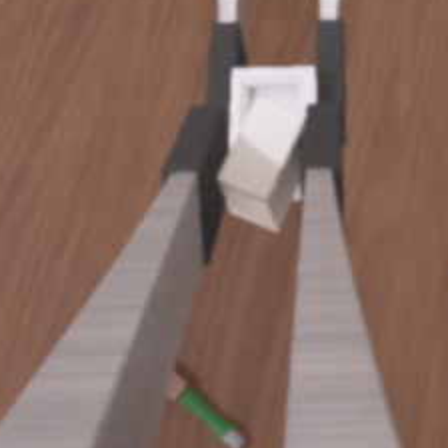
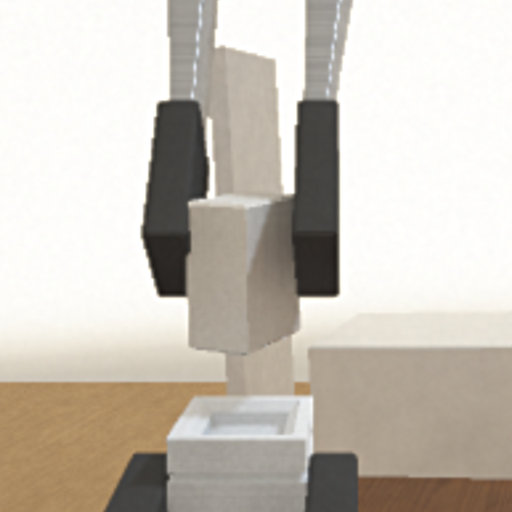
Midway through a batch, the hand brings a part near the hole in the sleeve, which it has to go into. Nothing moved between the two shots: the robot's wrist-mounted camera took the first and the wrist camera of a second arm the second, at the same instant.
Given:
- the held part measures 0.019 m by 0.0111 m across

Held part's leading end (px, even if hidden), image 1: (273, 182)
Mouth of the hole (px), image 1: (272, 123)
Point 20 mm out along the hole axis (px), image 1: (264, 97)
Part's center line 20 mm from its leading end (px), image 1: (264, 154)
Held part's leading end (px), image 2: (246, 340)
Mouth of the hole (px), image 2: (245, 415)
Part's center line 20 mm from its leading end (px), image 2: (244, 224)
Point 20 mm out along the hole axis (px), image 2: (243, 289)
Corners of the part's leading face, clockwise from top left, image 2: (193, 349), (246, 327), (296, 332), (246, 355)
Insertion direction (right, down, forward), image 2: [0.00, 0.99, 0.12]
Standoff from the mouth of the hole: 9.3 mm
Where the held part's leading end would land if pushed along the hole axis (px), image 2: (247, 393)
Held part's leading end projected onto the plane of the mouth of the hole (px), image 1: (276, 191)

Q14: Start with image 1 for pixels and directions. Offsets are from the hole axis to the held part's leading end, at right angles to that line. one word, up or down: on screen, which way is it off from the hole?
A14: down

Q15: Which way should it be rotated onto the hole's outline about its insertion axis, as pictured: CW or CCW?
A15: CCW

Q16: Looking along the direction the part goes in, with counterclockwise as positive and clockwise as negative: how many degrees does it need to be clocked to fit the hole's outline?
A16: 24°

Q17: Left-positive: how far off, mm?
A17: -1.6 mm

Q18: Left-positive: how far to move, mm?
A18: 1.6 mm

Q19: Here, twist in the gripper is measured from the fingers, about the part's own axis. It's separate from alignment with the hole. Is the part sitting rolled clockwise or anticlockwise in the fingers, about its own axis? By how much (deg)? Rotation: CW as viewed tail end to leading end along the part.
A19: Clockwise, 24 deg

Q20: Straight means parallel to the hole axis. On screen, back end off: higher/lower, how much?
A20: Higher, 4°

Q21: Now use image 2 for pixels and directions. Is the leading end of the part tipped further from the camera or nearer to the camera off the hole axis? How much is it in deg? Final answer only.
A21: Further, 4 deg

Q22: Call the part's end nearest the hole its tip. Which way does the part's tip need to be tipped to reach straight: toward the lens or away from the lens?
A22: Toward the lens, by 4°.
